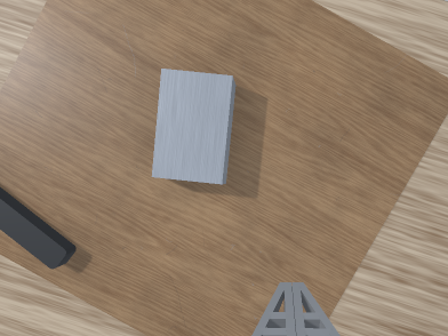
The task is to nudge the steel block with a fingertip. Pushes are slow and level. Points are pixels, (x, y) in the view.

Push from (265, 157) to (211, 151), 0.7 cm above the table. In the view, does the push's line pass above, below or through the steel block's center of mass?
Below it

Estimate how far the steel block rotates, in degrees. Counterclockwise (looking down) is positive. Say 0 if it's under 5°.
-23
